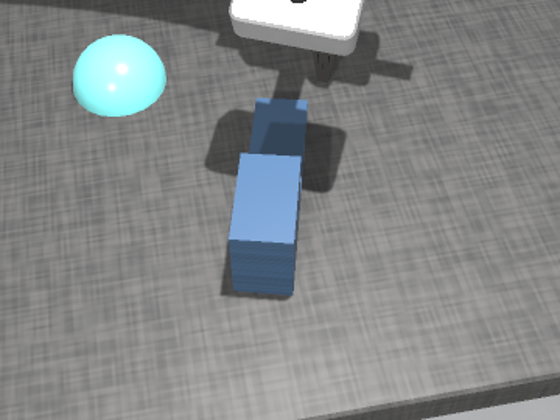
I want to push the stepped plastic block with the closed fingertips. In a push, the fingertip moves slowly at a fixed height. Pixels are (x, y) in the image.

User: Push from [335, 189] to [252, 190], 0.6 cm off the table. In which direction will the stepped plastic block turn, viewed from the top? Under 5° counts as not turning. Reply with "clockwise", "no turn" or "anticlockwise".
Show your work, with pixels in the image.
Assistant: In the image, it goes mostly left.
The center of mass is at [269, 204]. Projected to the push's height, it's at [270, 220].
The push's line passes above the center of mass.
Pushing left, above the center of mass, turns it counterclockwise.
Answer: anticlockwise
